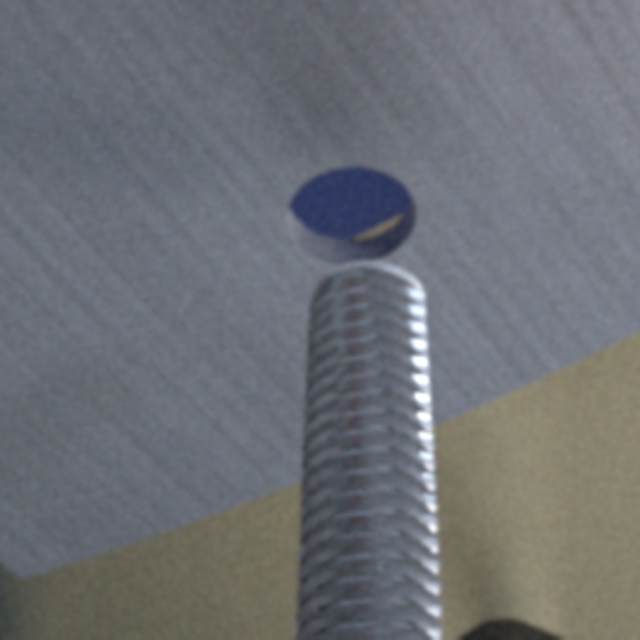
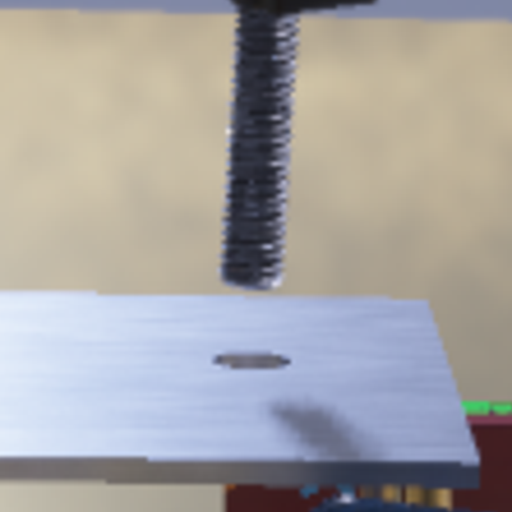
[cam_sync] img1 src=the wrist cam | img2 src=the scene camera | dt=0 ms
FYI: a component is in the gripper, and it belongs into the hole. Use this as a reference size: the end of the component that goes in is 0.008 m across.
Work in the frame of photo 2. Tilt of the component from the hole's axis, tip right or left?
left

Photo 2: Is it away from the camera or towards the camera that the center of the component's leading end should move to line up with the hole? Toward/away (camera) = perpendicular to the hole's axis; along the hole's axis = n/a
towards

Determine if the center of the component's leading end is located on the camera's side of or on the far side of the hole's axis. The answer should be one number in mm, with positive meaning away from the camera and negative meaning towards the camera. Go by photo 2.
0.8

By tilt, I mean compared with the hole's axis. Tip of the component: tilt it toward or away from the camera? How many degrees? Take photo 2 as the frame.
Toward, 5°

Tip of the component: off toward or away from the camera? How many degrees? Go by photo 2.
Away, 5°
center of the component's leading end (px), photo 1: (367, 297)
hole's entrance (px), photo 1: (351, 217)
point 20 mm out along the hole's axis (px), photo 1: (368, 415)
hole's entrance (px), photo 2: (251, 360)
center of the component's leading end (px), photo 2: (250, 281)
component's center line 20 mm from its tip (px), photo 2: (260, 121)
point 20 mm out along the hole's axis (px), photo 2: (255, 198)
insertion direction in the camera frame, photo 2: [-0.02, 0.97, 0.23]
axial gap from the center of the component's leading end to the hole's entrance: 9.6 mm
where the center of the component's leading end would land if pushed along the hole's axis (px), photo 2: (248, 359)
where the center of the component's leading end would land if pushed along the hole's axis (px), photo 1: (359, 209)

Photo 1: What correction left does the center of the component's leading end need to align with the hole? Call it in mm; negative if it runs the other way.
0.6

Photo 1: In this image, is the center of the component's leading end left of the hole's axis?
no

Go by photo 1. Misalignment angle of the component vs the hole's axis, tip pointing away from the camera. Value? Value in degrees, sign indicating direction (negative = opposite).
-4
